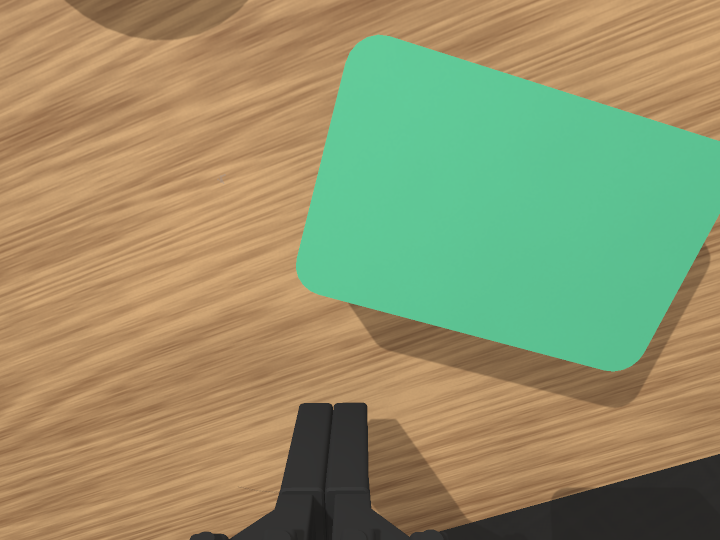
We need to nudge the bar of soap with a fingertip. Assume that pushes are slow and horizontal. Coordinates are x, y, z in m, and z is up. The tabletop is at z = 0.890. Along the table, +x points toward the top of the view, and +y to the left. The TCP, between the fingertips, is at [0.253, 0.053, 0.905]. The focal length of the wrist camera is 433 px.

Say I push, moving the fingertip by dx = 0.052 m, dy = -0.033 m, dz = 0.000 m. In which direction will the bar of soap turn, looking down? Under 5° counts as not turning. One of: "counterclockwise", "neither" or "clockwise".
neither

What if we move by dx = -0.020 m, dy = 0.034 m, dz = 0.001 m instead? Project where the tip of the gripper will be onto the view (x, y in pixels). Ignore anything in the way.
[230, 481]

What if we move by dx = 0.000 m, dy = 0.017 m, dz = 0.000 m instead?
[279, 428]

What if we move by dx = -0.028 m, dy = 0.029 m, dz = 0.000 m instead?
[247, 499]

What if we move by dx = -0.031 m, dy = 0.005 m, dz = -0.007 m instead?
[323, 490]
